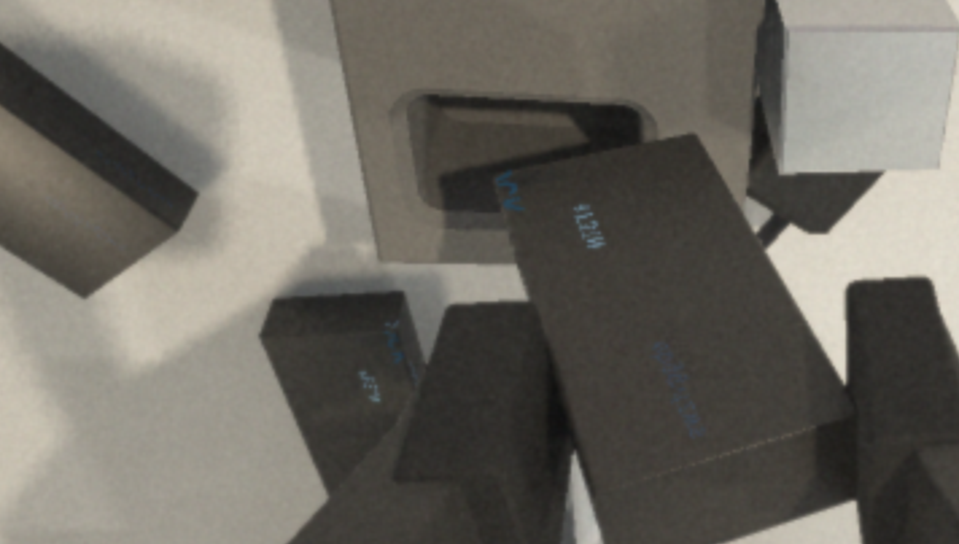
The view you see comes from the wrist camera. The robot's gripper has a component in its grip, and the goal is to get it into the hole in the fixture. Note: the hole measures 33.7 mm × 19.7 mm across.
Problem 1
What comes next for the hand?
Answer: Swing the component's rear end 13° left, pivoting on its tip. Turn it 9° clockwise, as seen from its rear end. Shift the component 10.7 mm left and 5.4 mm away from the camera. Then push it straight in.
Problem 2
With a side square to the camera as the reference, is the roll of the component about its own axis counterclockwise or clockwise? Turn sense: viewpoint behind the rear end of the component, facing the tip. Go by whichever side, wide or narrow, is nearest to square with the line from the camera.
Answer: Clockwise
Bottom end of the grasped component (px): [605, 196]
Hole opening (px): [530, 166]
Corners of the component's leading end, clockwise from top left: [490, 175], [697, 131], [706, 215], [515, 260]
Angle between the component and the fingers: 18°
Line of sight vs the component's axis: 34°
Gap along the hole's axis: 14.9 mm
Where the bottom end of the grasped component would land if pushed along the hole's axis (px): [605, 142]
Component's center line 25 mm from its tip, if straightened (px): [606, 307]
